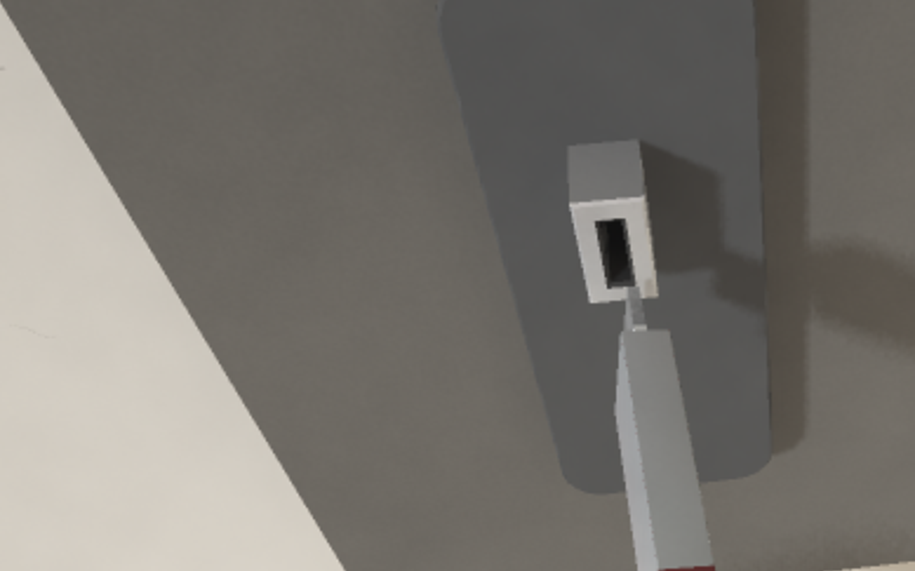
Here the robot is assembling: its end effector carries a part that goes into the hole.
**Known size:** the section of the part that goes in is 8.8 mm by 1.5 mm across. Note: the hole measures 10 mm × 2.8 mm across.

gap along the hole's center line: 2.6 mm

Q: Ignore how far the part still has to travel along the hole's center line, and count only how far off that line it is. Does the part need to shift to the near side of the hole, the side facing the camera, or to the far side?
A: near

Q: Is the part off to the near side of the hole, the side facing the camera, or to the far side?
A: far
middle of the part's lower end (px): [631, 310]

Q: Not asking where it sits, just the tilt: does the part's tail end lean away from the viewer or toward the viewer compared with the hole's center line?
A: away

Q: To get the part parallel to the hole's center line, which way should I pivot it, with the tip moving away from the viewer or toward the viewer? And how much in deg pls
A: 1.9° away

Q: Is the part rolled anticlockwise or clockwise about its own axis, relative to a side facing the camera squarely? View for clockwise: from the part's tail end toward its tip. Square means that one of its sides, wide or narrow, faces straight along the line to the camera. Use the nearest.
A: clockwise
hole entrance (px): [616, 254]

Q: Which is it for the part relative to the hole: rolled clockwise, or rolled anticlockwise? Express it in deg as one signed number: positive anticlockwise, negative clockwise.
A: -10.2

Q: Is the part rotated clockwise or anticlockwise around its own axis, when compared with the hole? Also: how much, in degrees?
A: 10.2° clockwise
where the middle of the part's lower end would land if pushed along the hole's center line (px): [630, 296]
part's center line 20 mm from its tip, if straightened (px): [639, 425]

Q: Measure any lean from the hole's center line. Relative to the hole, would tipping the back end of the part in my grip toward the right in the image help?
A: No

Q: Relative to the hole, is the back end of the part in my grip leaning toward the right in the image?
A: Yes
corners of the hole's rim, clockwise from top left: [599, 223], [621, 221], [632, 283], [610, 285]
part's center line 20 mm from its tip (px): [650, 428]
